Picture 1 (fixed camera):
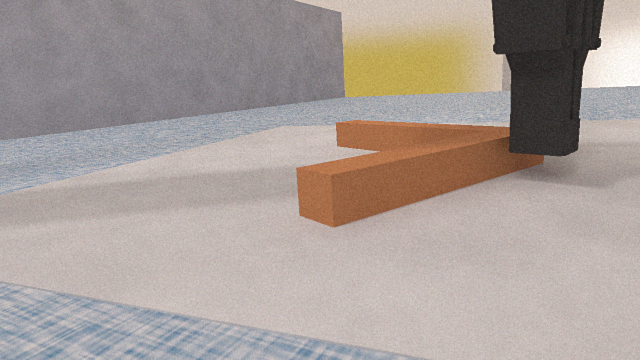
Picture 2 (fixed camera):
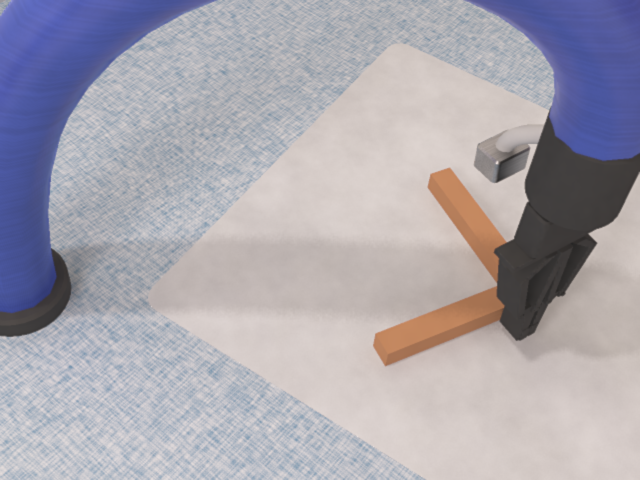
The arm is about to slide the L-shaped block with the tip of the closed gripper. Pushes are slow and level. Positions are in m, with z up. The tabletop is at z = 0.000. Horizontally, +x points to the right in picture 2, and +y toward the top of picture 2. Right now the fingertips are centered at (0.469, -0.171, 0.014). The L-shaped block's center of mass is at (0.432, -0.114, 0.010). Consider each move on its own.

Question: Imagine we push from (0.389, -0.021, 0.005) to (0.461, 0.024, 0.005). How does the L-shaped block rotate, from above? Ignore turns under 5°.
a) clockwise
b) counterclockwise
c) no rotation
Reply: a

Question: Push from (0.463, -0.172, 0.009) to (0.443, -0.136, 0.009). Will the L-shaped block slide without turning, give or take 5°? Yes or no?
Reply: Yes

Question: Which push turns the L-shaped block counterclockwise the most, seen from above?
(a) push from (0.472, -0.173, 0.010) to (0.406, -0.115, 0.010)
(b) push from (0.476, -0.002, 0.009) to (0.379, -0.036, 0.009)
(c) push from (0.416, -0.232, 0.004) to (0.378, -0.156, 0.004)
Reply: (b)

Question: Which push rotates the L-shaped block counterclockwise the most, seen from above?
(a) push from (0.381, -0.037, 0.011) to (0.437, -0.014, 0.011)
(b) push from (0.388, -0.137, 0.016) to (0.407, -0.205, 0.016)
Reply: (b)

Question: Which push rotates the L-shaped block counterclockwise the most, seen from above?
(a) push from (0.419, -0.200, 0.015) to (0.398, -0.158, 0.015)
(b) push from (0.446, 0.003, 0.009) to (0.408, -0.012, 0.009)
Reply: (b)
